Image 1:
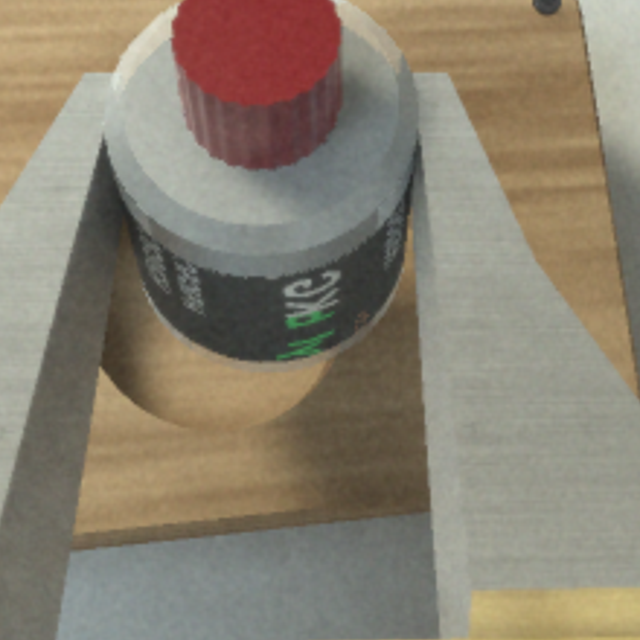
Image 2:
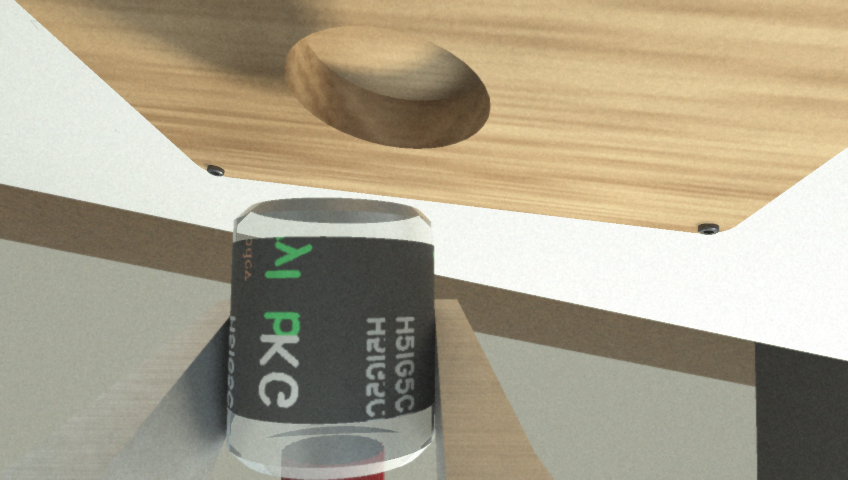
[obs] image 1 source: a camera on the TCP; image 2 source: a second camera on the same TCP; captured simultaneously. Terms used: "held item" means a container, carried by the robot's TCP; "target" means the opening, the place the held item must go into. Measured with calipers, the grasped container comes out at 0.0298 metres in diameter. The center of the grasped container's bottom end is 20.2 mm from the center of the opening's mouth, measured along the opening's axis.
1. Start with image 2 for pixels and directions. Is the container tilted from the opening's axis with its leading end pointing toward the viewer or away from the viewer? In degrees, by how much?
toward, 10°

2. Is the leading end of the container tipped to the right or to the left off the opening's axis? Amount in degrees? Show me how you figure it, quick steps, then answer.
Leading end at (337, 212)
30 mm back along its center line: (334, 413)
If it were straight, that would be at (290, 415)
The difference has a component of 42.3 px to the right
At about 7.1 px/mm, that's 42.3 / 7.1 = 6.0 mm
Its rear end leans asin(6.0 / 30) = 12° that way, so its leading end points to the left
Final answer: left, 12°

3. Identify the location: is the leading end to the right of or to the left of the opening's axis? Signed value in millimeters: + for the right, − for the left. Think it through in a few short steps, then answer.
Leading end at (337, 212), opening at (387, 98)
Gap along the axis ≈ 20.2 mm
Pushed straight in, it lands at (362, 98)
Its miss has a component of 24.0 px to the left
Scale that way ≈ 6.21 px/mm
Offset = 24.0 / 6.21 = 3.9 mm
Final answer: -3.9

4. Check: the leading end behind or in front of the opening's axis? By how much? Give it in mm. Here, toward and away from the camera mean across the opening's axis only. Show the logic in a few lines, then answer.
Image 2: leading end at (337, 212), opening at (387, 98)
Image 1: leading end at (273, 253), opening at (218, 294)
Let g be the gap along the axis, d the offset away from image 2's camera, and s the offset to the right in image 2
s ≈ -3.9 mm
In image 2 it looks 18.2 mm out along the axis: 0.85 g + 0.52 d + 0.01 s = 18.2
In image 1 it looks 7.0 mm out along the axis: 0.21 g + 0.94 d - 0.26 s = 7.0
Solving: g = 20.3 mm, d = 1.8 mm
Final answer: behind, 1.8 mm

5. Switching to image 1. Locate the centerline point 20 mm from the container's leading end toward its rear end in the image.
(267, 172)

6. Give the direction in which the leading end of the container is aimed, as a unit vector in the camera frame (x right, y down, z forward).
[-0.04, 0.51, 0.86]

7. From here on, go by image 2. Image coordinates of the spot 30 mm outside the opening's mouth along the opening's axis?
(349, 276)

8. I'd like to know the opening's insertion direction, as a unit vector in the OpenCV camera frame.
[0.17, -0.94, 0.29]

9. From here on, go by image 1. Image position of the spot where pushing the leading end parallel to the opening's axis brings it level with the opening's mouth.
(251, 287)
